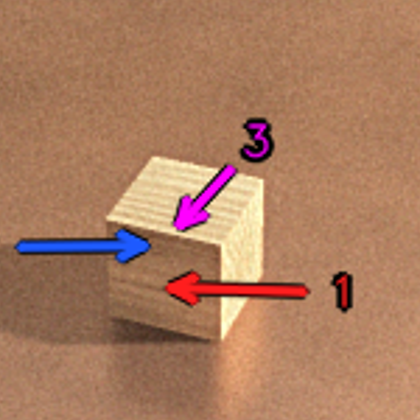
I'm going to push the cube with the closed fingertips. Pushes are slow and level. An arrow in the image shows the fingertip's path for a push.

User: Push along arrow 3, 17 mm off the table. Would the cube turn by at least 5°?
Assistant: Yes
